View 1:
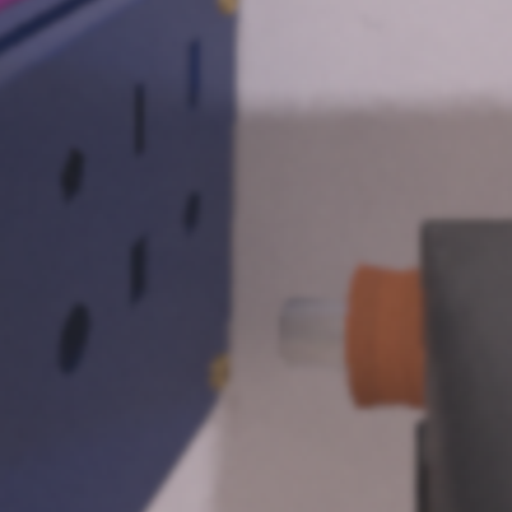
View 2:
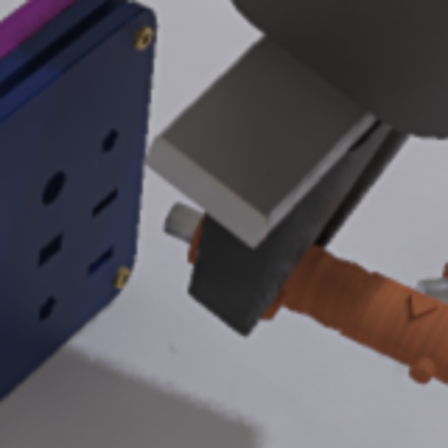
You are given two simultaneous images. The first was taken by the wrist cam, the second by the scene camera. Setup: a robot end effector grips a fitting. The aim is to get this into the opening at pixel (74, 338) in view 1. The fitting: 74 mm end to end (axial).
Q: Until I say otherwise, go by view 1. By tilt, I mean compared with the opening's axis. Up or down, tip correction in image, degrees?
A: Up 8°
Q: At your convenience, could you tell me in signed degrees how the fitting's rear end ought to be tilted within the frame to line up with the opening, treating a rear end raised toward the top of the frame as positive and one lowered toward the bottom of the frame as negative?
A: -8°
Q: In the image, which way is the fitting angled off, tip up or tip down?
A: Tip down
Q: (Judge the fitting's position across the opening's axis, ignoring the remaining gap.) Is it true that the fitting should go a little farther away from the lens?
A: Yes
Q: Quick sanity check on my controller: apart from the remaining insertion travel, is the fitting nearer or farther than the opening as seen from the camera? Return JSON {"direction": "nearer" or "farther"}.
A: {"direction": "nearer"}
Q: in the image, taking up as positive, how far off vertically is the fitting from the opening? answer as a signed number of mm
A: +3.8 mm
